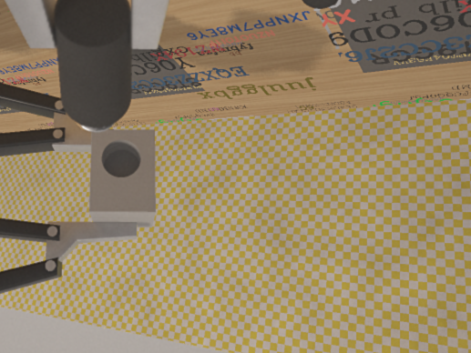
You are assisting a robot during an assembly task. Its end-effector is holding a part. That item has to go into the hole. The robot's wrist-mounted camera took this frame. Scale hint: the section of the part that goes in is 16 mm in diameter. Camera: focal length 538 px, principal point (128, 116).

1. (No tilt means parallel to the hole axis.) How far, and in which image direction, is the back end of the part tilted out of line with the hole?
2° to the right
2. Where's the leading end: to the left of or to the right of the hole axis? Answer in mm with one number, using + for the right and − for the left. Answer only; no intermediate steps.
-7.2
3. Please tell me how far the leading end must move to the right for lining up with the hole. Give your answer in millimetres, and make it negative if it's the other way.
7.2
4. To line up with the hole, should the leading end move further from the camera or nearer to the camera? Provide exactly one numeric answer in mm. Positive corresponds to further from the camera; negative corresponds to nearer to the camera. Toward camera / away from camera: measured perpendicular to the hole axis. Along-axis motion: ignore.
-3.9
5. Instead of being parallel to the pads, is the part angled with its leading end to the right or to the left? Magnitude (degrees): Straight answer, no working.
Left, 2°
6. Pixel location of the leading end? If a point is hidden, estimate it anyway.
(97, 111)
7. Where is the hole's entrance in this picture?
(121, 158)
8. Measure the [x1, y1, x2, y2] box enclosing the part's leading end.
[76, 92, 117, 131]
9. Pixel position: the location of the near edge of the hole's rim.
(123, 177)
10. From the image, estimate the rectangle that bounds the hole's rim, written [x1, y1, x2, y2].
[101, 139, 140, 177]
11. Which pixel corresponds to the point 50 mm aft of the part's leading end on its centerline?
(94, 44)
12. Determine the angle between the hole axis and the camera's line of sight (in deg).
16°
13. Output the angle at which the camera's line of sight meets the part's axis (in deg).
21°
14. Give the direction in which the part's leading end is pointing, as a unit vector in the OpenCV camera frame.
[-0.04, 0.34, 0.94]
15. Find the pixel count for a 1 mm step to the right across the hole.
2.3
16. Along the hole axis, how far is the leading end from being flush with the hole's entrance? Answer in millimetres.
49.1 mm
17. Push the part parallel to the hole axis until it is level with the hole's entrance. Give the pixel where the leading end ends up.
(103, 151)
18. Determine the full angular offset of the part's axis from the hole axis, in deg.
2°
